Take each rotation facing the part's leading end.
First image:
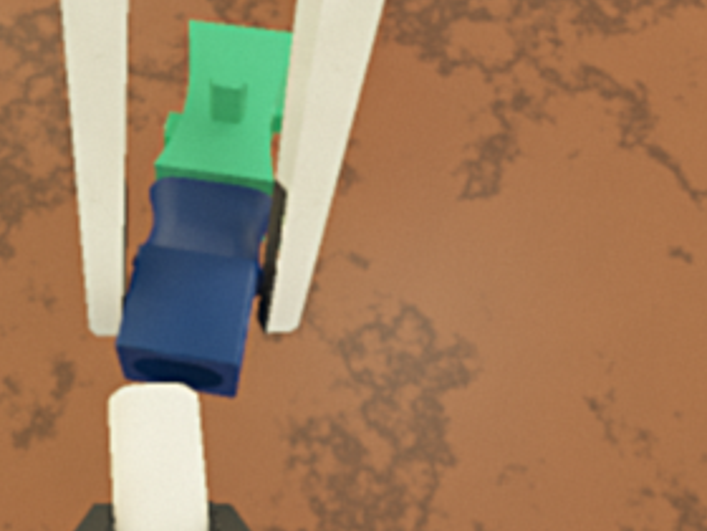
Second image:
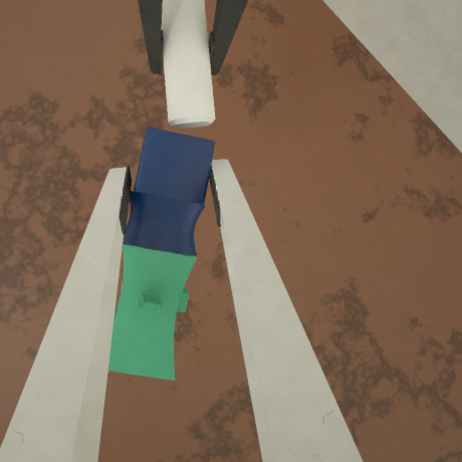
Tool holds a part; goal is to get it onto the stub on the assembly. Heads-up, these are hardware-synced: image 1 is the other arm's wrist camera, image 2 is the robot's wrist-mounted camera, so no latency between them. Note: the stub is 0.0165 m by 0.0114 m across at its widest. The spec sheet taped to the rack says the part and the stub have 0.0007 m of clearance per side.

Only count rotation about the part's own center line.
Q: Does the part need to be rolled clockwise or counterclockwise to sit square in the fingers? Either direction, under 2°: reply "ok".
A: clockwise
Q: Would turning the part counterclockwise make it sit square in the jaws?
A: no
